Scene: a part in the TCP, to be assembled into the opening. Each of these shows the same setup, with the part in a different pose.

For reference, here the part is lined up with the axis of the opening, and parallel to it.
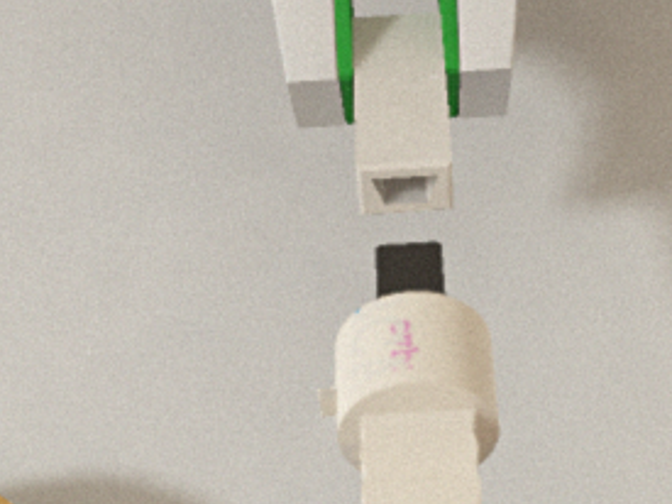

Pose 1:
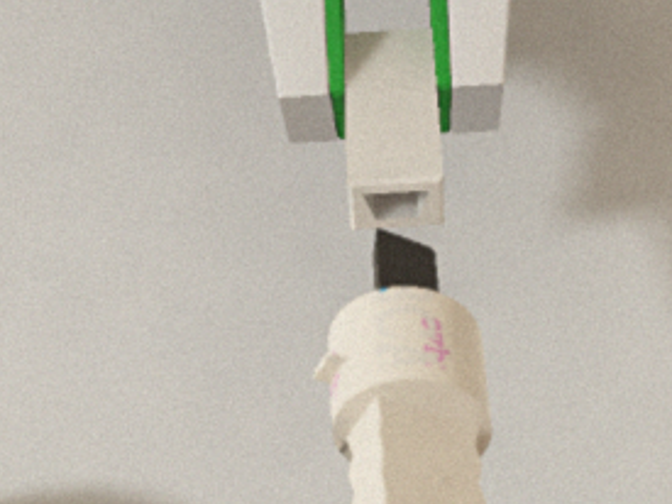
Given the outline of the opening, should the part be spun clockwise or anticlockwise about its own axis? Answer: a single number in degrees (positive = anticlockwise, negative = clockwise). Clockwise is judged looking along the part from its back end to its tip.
30.0
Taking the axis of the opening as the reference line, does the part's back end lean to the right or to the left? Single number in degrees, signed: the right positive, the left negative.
1.2
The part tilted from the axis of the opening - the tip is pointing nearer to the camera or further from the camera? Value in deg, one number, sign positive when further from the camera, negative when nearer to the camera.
-1.7
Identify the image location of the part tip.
(398, 246)
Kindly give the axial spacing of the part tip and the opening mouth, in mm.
7.6

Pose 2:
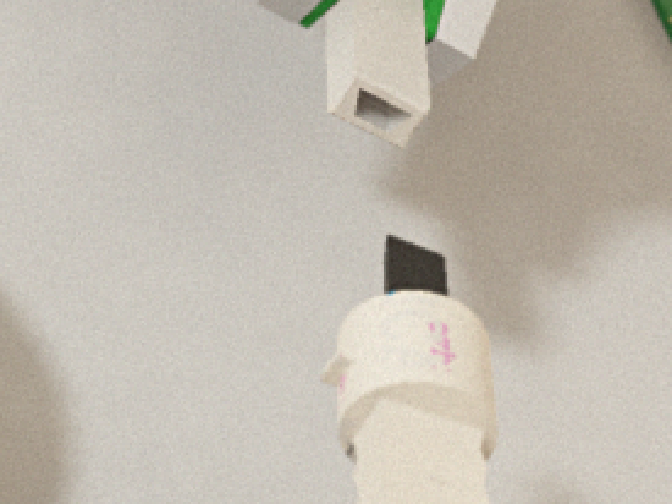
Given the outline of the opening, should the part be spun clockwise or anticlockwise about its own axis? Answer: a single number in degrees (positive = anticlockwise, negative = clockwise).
-4.6
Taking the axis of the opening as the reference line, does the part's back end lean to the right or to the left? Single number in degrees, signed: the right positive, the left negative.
0.0
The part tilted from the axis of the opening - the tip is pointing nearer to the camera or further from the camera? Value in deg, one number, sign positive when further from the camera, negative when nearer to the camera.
0.0
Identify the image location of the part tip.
(408, 253)
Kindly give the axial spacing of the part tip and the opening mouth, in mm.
25.1

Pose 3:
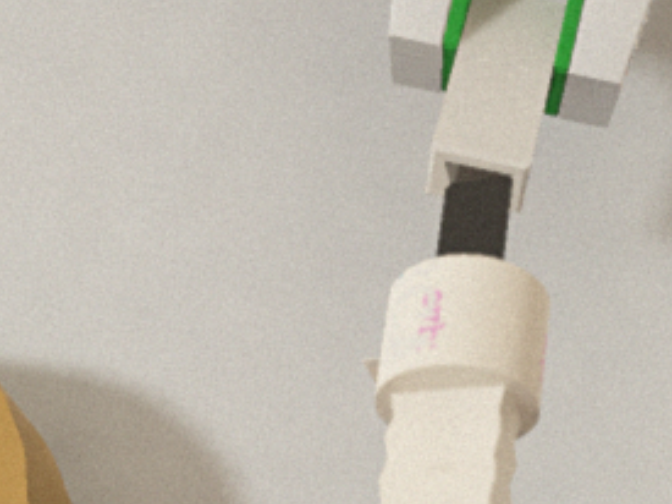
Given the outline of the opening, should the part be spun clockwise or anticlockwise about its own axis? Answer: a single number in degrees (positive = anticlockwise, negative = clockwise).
-21.9
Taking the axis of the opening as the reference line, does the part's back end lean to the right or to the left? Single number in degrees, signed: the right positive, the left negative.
5.5
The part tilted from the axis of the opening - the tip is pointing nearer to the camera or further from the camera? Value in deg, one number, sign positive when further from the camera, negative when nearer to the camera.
-8.9
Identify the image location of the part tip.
(483, 188)
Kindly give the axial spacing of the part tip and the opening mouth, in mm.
4.6

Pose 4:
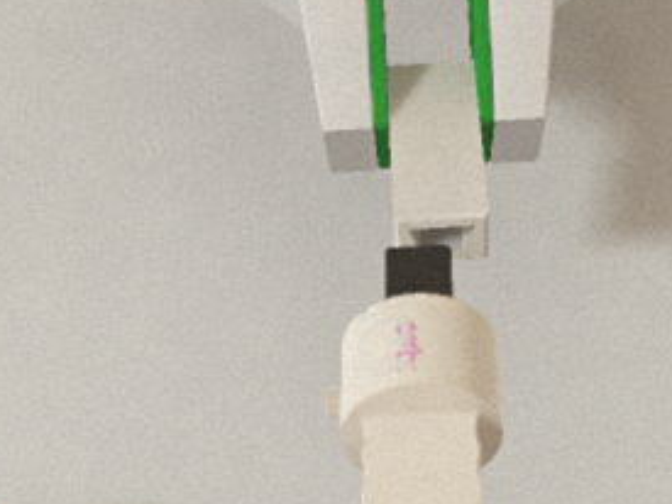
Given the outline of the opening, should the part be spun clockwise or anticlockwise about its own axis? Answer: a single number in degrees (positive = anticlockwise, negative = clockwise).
0.0
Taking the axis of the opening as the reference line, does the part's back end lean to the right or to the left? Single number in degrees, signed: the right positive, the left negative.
-1.6
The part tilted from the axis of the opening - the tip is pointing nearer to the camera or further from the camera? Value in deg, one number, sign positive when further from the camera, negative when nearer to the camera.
0.6
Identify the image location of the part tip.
(418, 256)
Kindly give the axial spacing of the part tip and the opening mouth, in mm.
6.1

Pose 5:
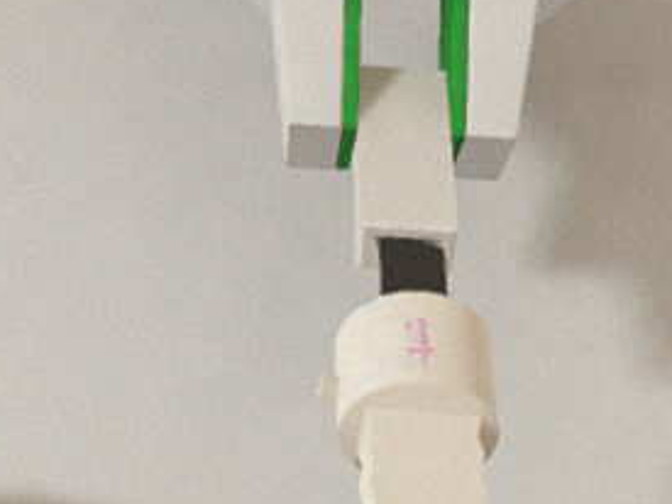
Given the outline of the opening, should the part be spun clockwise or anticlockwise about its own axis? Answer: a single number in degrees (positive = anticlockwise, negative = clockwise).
3.6
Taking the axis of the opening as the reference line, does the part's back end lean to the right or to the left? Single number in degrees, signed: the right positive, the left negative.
0.0
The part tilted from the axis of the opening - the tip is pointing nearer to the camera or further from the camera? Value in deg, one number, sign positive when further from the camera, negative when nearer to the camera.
0.0
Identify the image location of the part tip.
(408, 253)
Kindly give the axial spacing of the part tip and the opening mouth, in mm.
2.1

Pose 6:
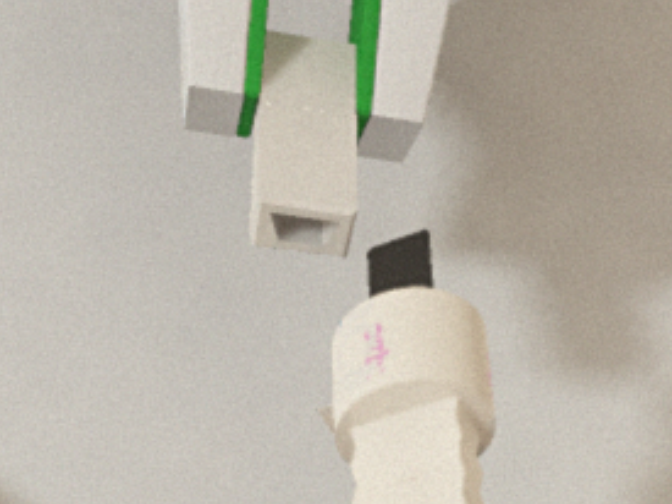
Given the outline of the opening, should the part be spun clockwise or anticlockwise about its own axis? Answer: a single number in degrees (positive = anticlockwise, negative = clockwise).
-33.6
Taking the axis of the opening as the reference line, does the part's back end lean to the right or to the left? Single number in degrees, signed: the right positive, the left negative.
1.0
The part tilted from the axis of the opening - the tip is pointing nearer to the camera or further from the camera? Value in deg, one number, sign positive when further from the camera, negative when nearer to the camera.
0.9
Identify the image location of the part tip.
(403, 247)
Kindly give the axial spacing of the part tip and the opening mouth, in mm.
0.4
